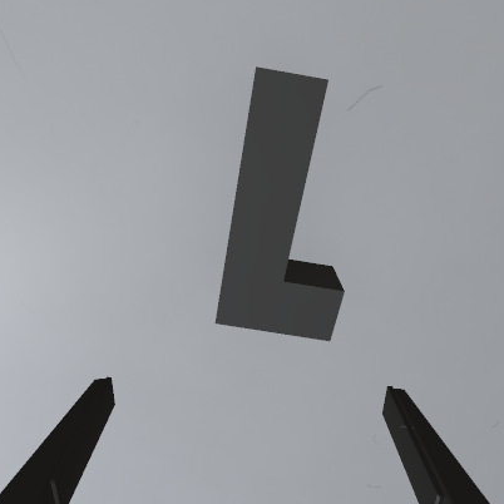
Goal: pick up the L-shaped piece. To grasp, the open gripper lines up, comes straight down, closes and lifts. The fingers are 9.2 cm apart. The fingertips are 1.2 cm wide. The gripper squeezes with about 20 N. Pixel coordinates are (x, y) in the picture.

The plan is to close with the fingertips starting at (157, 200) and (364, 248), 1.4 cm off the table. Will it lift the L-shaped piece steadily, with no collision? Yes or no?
Yes
